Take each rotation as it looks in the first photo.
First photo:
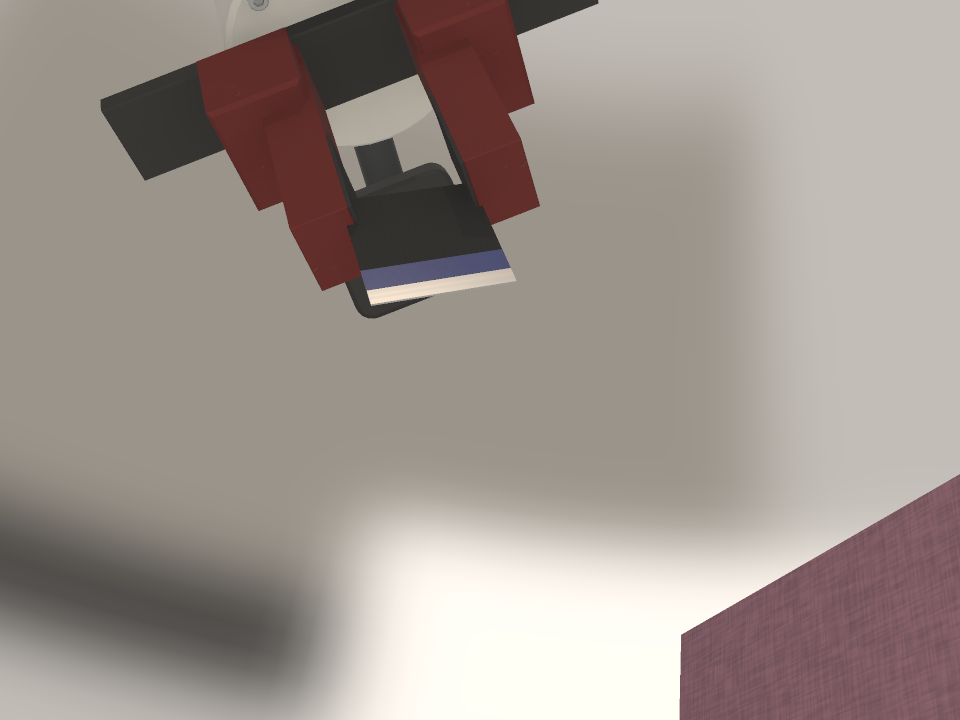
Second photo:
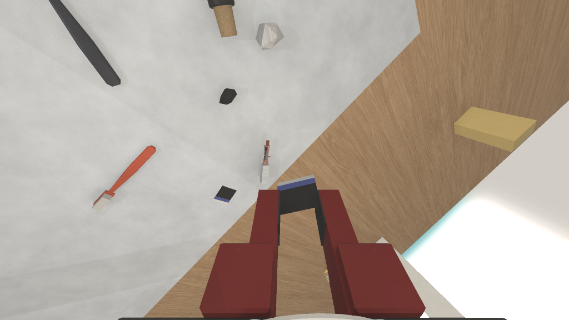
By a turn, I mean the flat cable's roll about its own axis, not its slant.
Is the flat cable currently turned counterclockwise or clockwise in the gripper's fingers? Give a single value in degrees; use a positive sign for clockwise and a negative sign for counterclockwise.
+16.6
